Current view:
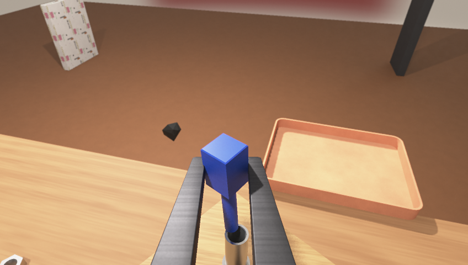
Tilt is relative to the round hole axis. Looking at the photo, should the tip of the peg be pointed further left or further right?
It should be pointed further left.
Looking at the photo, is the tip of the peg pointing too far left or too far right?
It's pointing too far right.
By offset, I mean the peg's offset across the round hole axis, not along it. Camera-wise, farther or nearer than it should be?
Farther
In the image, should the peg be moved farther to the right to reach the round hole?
Yes
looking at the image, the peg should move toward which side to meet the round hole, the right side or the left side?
the right side
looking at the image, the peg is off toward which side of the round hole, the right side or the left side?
the left side
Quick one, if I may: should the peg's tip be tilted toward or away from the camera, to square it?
Toward
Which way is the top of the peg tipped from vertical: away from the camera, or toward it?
toward
